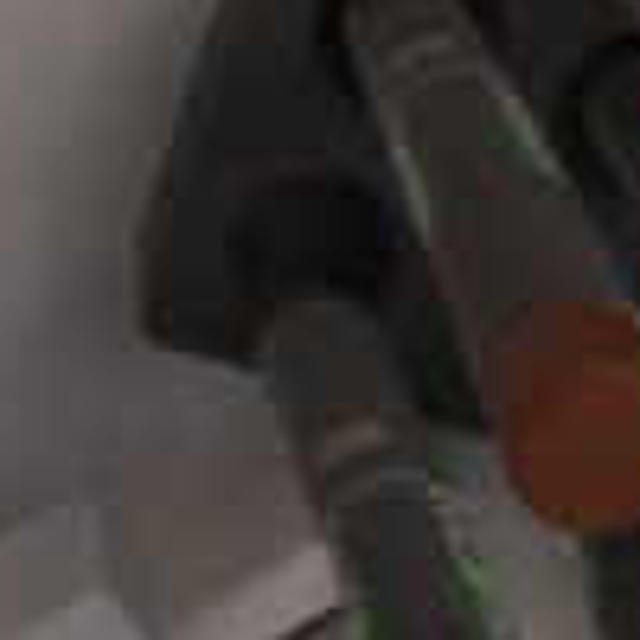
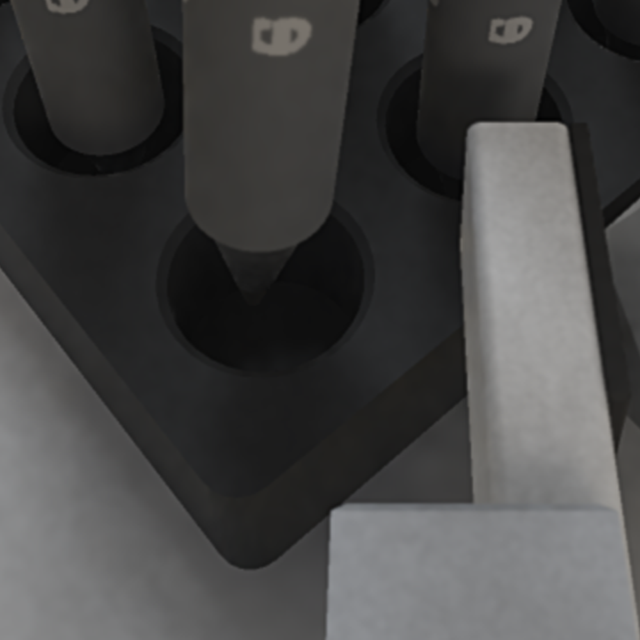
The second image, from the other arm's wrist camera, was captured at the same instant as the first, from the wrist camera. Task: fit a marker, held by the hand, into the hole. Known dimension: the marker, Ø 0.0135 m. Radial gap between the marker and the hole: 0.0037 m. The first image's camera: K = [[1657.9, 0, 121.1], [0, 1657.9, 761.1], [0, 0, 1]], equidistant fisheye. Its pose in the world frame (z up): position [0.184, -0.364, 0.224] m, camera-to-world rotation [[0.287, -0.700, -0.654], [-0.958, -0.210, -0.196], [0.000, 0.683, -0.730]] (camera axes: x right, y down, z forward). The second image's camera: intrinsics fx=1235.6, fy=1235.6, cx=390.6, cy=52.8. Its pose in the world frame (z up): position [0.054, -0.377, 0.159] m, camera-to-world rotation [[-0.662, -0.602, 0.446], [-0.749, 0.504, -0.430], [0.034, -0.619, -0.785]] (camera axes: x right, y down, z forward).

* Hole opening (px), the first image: (315, 256)
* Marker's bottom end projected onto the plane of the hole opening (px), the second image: (253, 308)
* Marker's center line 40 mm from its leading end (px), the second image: (269, 29)

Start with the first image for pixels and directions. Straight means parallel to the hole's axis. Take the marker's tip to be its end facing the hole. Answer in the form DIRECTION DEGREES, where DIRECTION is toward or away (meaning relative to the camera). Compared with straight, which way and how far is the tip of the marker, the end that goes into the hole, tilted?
toward 3

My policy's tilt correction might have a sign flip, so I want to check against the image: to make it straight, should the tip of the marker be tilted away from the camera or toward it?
The tip should be tilted away from the camera.
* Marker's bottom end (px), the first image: (283, 271)
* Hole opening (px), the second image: (266, 274)
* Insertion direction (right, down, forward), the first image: [0.00, -0.68, 0.73]
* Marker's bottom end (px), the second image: (252, 300)
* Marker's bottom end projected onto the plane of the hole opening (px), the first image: (282, 264)
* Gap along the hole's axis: 1.9 mm
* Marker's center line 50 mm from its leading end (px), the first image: (383, 511)
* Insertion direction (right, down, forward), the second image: [-0.03, 0.62, 0.78]

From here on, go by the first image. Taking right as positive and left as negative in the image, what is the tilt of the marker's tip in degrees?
-6°

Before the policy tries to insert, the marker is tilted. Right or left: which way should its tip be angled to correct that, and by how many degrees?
Right, 6 degrees
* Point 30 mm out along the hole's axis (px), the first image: (342, 378)

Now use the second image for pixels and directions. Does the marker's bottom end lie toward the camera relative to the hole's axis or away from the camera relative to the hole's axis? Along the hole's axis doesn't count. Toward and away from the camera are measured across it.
Toward

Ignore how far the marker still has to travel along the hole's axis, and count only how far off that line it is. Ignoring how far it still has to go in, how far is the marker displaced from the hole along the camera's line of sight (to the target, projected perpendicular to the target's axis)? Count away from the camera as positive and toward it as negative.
-3.8 mm
